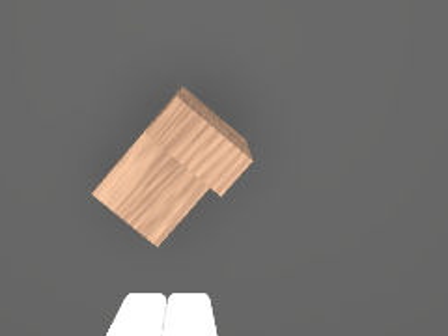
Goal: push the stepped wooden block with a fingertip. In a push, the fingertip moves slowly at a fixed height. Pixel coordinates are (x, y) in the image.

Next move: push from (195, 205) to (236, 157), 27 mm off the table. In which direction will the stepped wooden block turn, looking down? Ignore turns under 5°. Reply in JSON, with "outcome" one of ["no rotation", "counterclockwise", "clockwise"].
{"outcome": "counterclockwise"}
